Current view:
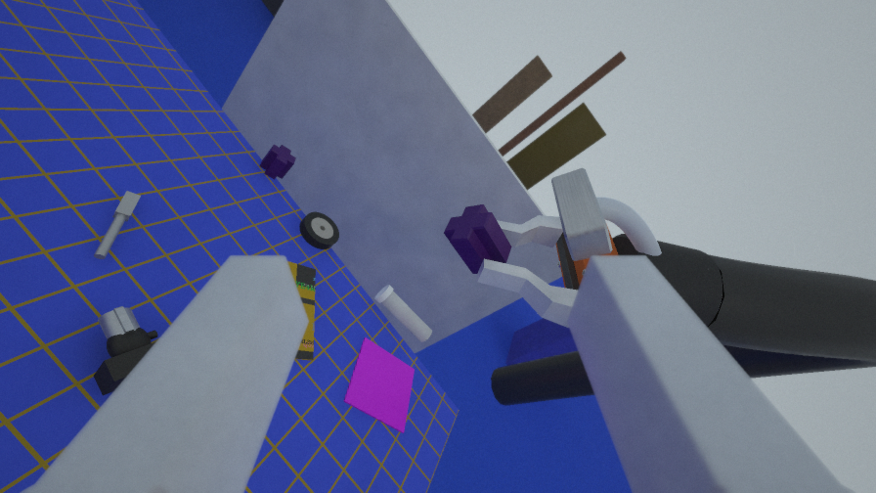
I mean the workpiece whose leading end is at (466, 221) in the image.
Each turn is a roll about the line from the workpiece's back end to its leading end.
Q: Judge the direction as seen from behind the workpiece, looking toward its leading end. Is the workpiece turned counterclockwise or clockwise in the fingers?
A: Counterclockwise
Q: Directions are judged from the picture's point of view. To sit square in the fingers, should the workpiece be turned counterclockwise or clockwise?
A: Counterclockwise
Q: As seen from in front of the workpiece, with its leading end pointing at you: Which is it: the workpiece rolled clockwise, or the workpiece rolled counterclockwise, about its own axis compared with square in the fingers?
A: Clockwise
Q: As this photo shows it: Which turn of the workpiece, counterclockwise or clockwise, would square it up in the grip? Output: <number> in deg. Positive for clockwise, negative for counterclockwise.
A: -18
